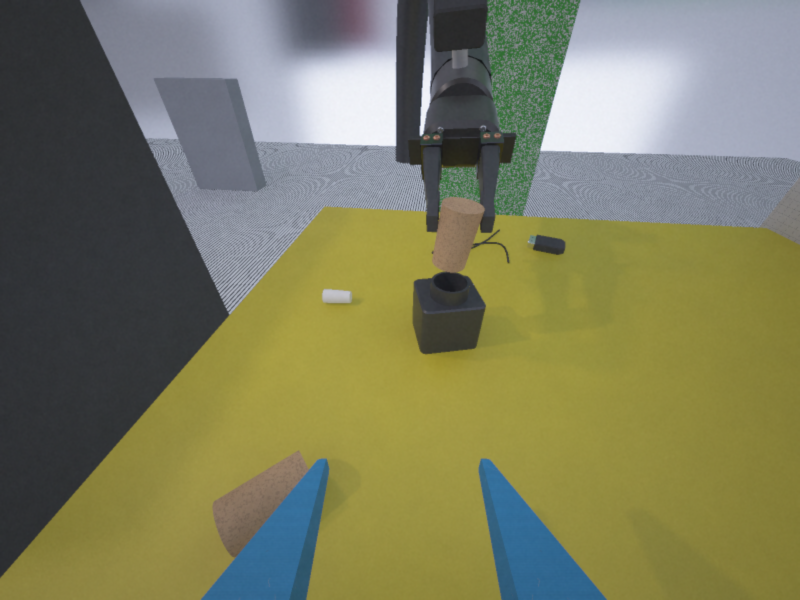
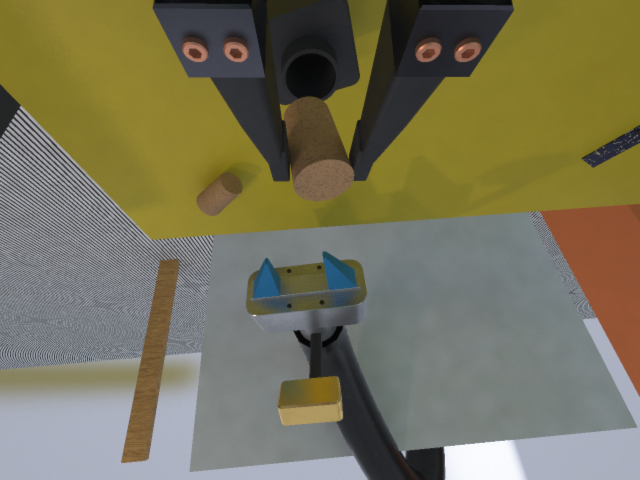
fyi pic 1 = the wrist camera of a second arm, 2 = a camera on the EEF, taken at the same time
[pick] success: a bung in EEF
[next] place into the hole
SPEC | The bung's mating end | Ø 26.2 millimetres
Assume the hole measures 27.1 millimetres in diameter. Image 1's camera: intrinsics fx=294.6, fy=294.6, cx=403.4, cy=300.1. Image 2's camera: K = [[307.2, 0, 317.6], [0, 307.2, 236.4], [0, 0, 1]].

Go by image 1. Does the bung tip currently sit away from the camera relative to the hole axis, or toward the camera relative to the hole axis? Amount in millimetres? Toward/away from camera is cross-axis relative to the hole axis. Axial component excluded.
toward, 8 mm
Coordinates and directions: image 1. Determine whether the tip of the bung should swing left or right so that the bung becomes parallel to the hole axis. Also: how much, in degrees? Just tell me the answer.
right, 7 degrees
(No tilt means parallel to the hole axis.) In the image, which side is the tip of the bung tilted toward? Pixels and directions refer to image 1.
Left
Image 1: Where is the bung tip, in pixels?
(448, 263)
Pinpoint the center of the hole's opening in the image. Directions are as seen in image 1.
(450, 281)
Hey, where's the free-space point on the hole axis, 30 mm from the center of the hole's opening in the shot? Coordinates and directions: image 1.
(454, 248)
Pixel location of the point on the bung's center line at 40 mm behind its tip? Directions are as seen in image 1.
(461, 211)
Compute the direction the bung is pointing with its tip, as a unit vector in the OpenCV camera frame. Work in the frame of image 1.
[-0.12, 0.77, 0.62]
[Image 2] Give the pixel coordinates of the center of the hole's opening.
(310, 79)
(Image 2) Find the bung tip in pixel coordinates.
(306, 117)
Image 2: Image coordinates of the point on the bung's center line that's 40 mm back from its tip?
(322, 175)
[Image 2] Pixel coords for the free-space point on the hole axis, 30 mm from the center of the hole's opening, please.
(315, 116)
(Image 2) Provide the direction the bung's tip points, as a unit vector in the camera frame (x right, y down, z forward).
[-0.20, -0.85, 0.49]
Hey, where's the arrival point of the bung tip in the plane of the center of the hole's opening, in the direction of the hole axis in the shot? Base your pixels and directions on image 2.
(304, 91)
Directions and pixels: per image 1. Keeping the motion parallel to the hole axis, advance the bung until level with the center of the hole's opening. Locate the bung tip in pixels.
(445, 286)
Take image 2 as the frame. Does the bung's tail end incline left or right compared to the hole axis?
right
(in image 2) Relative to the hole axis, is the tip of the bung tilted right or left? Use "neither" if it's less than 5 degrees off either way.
left
